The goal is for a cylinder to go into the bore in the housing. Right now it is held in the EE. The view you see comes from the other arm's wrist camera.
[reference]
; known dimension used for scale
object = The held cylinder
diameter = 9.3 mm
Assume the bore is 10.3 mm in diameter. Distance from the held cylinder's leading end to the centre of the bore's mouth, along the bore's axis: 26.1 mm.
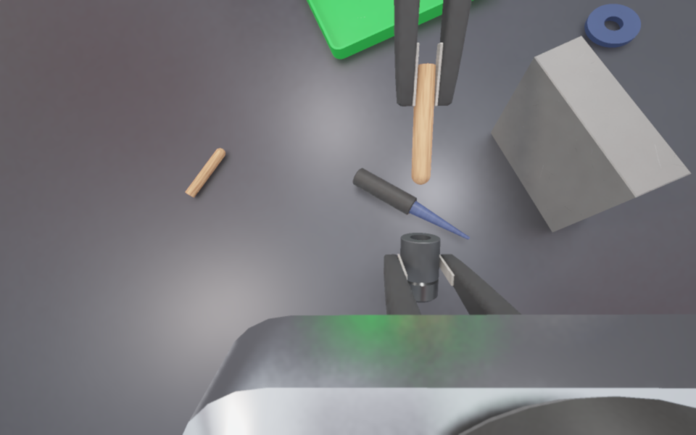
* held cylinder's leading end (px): (420, 184)
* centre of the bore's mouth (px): (420, 237)
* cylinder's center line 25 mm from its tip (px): (422, 132)
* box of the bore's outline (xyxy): [410, 234, 430, 240]
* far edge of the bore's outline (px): (420, 234)
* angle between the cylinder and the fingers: 11°
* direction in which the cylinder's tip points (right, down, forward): [0.01, 0.98, 0.21]
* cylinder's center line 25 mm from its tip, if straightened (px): (422, 132)
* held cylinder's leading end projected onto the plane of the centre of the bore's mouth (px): (418, 235)
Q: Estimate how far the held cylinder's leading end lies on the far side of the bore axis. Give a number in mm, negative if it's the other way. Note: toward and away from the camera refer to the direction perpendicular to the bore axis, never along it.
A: 4
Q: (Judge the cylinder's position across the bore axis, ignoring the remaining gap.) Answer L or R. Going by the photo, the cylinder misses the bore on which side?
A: L
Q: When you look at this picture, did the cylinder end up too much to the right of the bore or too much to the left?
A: left
